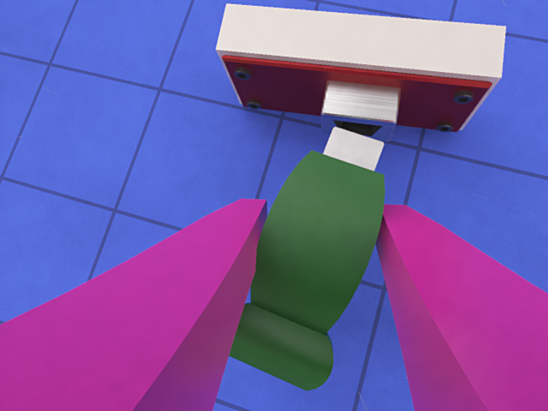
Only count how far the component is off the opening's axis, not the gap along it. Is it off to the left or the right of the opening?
right

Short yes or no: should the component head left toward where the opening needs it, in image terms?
Yes

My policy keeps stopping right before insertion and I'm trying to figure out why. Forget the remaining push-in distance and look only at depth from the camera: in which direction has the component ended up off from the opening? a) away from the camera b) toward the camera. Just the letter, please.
b

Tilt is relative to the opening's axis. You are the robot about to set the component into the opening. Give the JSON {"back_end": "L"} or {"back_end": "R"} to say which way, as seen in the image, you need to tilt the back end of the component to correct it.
{"back_end": "R"}

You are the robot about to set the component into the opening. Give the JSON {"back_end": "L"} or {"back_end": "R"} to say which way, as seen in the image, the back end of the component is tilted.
{"back_end": "L"}

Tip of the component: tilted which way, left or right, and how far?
11° to the right
